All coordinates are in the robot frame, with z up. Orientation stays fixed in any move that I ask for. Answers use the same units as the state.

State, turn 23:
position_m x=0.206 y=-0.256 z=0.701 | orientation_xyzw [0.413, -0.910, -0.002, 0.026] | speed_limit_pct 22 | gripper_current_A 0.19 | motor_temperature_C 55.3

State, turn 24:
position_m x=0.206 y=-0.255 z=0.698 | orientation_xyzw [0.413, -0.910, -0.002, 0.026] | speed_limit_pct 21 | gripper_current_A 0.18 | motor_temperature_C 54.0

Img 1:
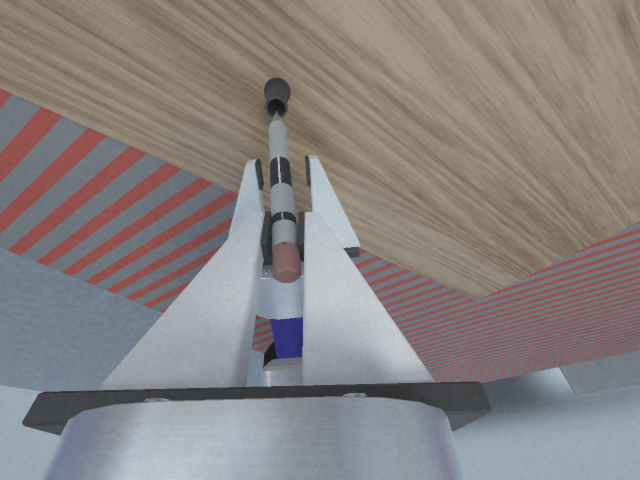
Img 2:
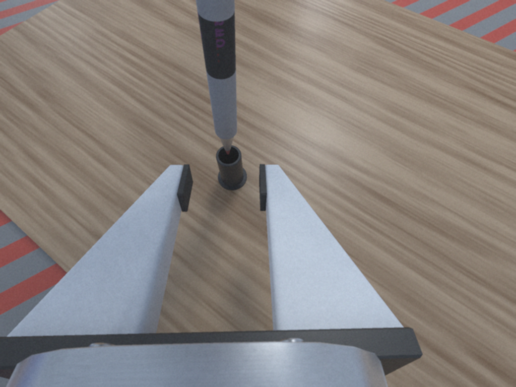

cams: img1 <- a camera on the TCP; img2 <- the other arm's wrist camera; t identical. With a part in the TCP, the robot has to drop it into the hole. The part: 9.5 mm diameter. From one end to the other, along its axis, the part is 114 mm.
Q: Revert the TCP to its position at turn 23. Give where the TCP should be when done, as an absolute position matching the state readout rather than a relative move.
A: x=0.206 y=-0.256 z=0.701
